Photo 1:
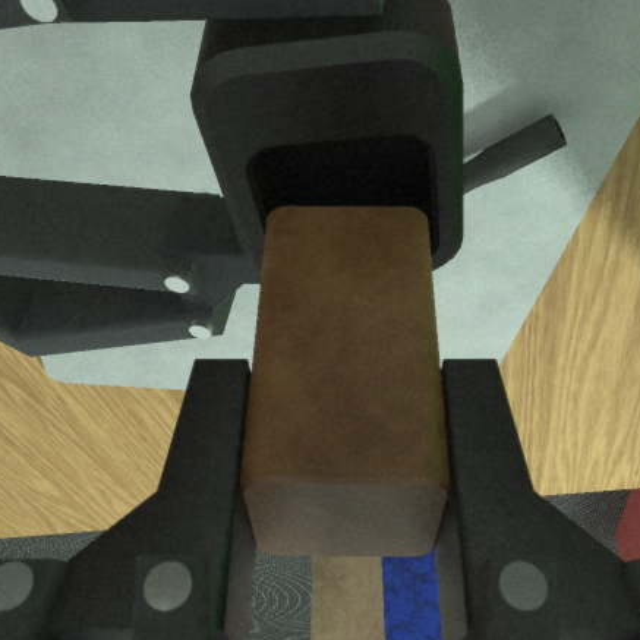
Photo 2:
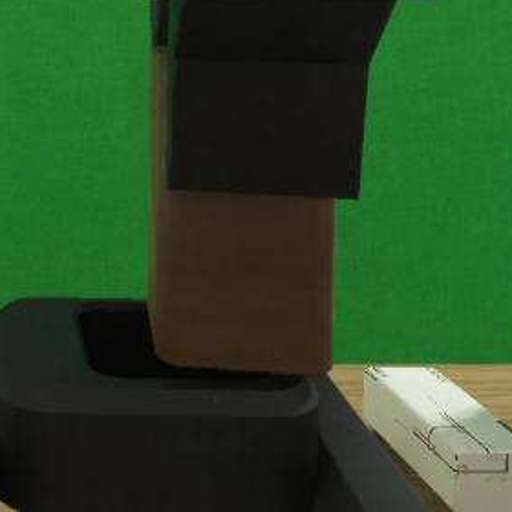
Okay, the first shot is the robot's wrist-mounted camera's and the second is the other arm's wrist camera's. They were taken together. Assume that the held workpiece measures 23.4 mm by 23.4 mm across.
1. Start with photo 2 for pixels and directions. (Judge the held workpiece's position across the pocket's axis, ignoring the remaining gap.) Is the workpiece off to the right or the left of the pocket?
It's off to the right.

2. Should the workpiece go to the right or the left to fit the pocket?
It should go to the left.

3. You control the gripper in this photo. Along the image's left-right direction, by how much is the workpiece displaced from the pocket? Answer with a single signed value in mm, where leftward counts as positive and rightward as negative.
-9.5 mm

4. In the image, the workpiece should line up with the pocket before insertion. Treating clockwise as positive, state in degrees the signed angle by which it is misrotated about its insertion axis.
+7°

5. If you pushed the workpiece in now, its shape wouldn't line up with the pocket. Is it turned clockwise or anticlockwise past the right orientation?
It's turned clockwise past it.

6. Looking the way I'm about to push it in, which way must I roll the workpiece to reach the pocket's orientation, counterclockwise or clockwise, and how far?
Counterclockwise, 7°.
